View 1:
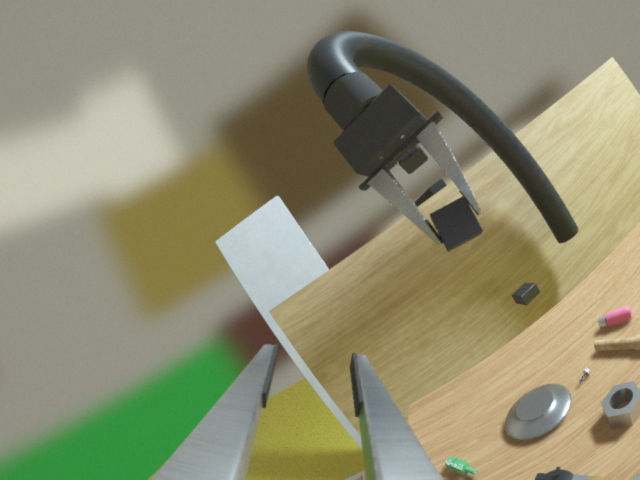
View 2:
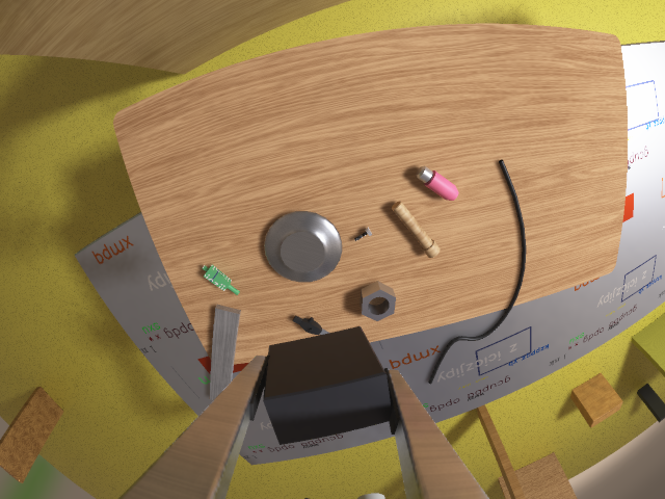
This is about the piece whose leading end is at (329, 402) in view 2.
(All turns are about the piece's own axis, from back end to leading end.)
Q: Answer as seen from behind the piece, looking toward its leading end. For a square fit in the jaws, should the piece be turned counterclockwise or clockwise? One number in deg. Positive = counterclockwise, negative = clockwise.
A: -8
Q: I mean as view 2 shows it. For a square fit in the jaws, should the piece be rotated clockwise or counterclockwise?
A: clockwise
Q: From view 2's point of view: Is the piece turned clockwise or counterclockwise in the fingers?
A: counterclockwise
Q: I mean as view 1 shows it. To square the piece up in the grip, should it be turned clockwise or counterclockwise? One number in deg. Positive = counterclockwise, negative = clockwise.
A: 8
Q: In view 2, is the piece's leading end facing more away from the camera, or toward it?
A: away
